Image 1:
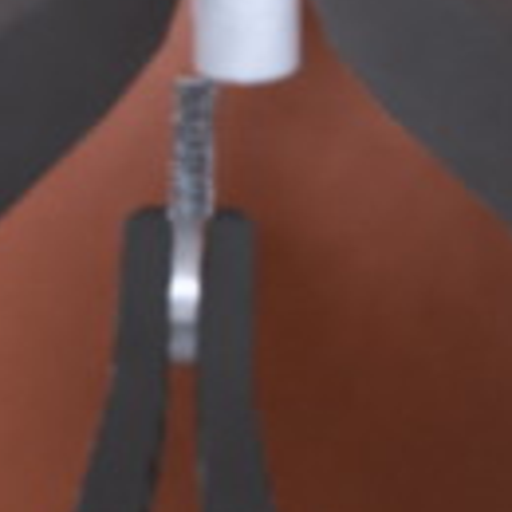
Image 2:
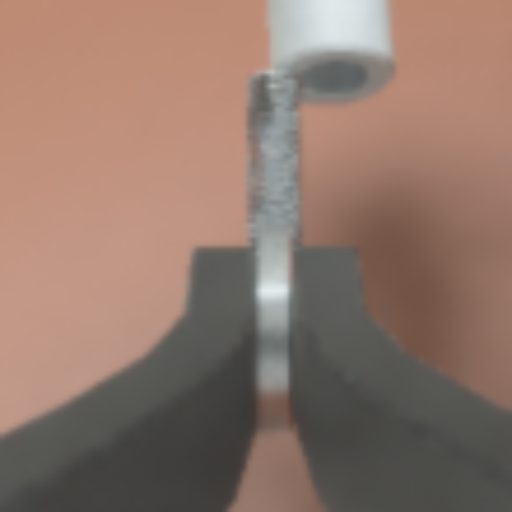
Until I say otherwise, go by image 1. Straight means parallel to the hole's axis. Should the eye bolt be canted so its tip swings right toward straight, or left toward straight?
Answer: Left

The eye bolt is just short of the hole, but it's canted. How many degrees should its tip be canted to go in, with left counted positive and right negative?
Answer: +2.8°

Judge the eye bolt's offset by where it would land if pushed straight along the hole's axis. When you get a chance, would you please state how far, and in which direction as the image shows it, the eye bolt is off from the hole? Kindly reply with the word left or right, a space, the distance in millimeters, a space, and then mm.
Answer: left 5 mm

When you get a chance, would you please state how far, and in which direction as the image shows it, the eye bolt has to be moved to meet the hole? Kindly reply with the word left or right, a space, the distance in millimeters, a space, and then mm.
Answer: right 5 mm
